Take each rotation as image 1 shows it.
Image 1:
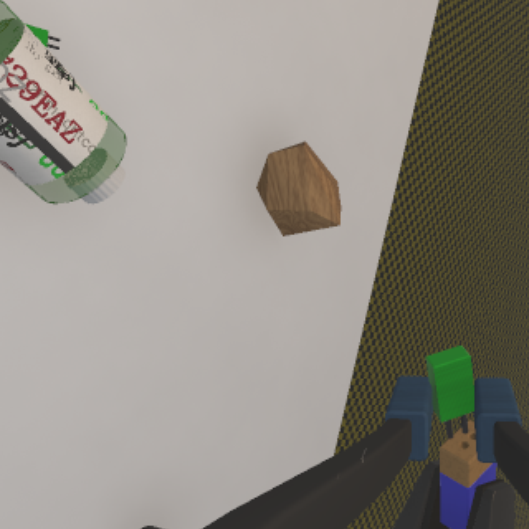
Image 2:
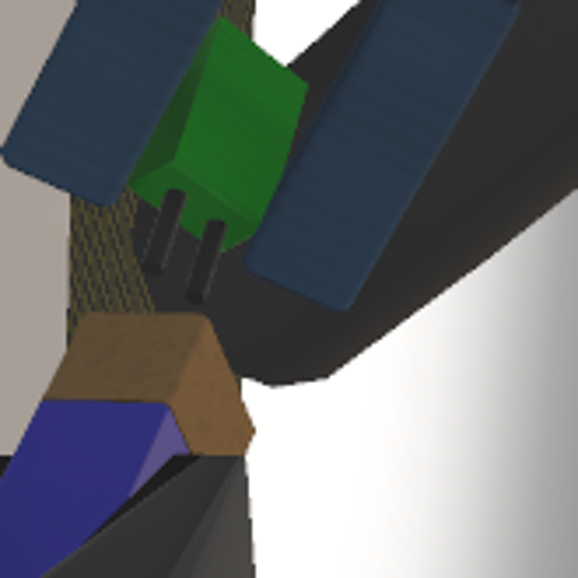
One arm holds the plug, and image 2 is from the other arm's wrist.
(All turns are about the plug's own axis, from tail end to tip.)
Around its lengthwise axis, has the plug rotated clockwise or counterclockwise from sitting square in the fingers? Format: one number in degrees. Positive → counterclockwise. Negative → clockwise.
+23
